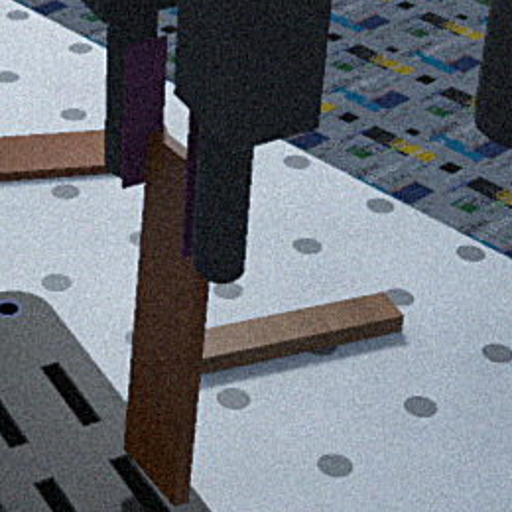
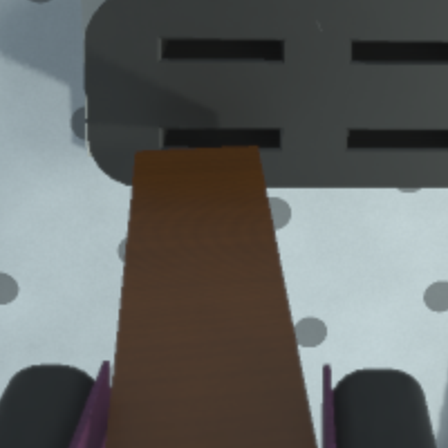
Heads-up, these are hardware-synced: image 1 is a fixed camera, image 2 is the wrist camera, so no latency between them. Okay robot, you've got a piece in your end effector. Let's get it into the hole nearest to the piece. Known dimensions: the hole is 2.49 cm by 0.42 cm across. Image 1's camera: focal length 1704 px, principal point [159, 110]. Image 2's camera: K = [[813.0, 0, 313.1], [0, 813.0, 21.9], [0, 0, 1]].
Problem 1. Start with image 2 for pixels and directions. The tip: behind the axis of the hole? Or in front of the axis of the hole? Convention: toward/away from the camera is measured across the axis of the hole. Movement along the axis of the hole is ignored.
behind

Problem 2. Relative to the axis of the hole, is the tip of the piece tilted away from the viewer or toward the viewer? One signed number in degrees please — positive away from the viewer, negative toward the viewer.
-4

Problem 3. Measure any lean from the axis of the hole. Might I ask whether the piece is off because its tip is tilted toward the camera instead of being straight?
Yes

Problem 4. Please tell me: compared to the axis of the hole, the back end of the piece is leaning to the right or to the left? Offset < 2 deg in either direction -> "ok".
right

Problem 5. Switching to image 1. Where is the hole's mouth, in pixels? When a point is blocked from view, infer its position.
[142, 490]

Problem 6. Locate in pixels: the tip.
[155, 476]

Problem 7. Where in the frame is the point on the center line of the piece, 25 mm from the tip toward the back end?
[163, 382]

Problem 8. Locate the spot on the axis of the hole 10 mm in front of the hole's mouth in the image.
[144, 457]

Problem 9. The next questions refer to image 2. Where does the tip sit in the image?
[197, 156]

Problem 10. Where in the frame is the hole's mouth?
[221, 139]

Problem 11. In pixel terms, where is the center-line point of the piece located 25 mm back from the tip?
[200, 224]

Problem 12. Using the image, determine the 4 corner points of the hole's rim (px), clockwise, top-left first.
[161, 129], [280, 130], [279, 148], [162, 148]

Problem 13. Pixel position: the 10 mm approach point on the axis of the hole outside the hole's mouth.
[219, 158]

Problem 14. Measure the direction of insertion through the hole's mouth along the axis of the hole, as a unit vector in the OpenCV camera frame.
[-0.06, -0.25, 0.97]

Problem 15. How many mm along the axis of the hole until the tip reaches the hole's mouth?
8 mm

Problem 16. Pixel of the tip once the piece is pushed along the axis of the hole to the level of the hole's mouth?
[200, 141]

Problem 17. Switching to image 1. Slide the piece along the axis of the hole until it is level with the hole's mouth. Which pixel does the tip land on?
[153, 501]

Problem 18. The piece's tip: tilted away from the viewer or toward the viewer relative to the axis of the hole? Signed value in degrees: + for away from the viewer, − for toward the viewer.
-7
